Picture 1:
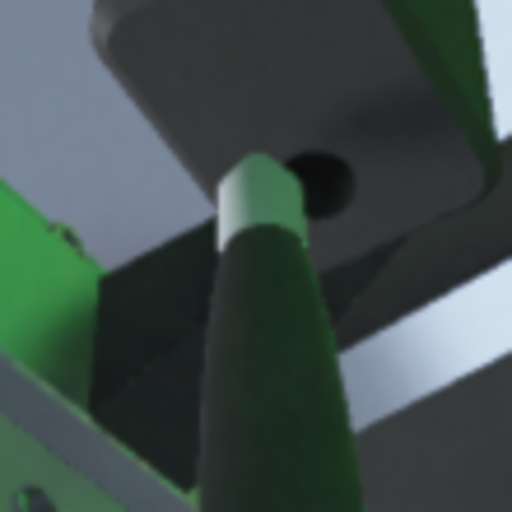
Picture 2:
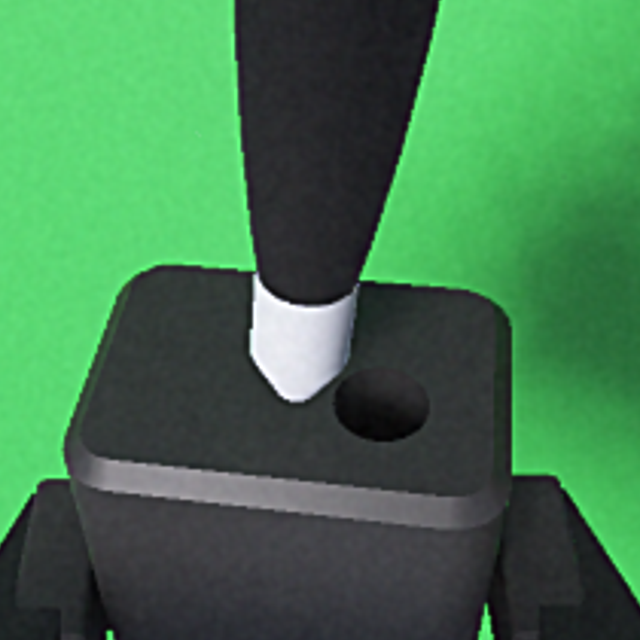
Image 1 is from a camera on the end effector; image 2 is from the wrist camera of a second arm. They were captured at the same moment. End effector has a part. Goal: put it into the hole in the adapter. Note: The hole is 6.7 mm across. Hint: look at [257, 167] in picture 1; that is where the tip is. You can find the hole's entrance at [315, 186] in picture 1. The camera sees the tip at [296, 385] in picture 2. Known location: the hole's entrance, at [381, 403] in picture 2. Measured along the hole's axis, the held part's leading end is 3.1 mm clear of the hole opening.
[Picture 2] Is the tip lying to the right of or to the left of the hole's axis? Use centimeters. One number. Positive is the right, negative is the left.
-0.58
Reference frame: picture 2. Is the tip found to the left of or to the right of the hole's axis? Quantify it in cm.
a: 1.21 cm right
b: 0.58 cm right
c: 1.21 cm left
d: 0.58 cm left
d
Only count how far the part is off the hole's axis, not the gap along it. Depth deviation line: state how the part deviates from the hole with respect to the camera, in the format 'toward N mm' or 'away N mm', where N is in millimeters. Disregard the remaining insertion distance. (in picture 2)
toward 1.3 mm
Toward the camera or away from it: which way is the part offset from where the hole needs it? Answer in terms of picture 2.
Toward
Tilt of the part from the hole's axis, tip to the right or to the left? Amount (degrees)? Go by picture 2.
4.7 degrees left
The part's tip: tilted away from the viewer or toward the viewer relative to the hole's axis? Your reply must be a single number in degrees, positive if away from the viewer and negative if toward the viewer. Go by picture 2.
-1.0
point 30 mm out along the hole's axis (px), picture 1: [317, 453]
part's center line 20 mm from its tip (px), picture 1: [270, 351]
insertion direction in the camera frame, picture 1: [0.00, -0.69, 0.72]
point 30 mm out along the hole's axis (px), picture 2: [407, 8]
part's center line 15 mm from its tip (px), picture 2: [314, 208]
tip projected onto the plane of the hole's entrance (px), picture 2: [296, 415]
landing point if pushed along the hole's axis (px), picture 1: [258, 144]
